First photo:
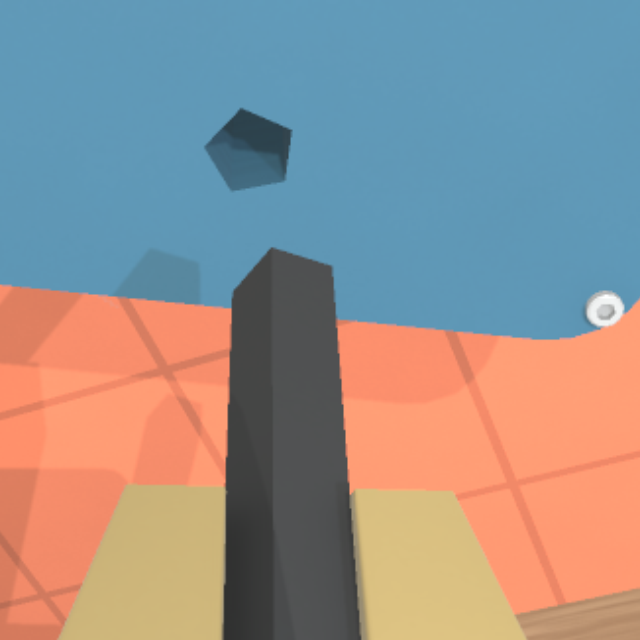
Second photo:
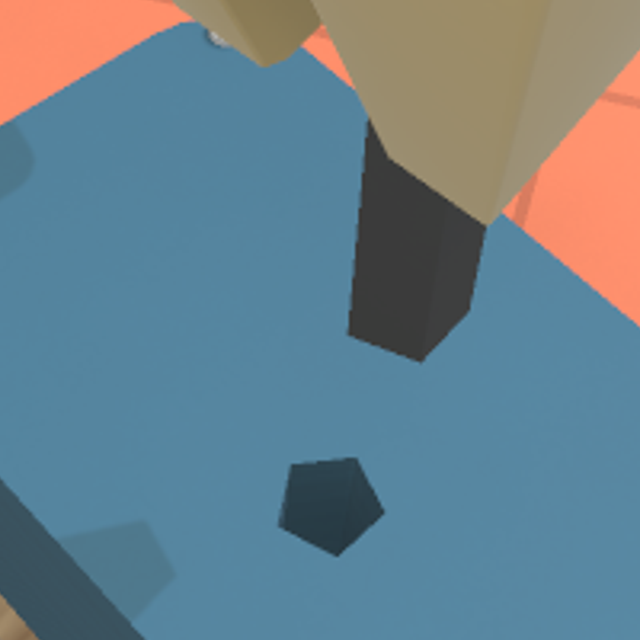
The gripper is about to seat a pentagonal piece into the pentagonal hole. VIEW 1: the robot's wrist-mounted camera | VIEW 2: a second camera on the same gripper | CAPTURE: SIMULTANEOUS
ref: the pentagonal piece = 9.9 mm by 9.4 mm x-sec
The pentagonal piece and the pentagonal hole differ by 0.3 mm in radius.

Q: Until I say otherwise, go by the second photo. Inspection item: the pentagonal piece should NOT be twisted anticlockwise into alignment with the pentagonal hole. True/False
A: True

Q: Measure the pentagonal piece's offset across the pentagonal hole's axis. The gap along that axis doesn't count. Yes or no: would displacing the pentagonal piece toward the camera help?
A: No

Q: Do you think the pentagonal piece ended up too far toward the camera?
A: Yes

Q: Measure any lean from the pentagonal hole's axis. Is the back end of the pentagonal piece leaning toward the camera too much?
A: Yes

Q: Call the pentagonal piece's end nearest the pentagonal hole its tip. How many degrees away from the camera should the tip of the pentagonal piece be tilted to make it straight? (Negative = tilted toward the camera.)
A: -2°

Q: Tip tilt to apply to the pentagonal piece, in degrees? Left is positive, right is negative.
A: +2°

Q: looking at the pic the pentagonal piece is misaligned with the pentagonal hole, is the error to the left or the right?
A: to the right

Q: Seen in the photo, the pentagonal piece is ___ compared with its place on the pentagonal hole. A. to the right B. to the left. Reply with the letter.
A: A
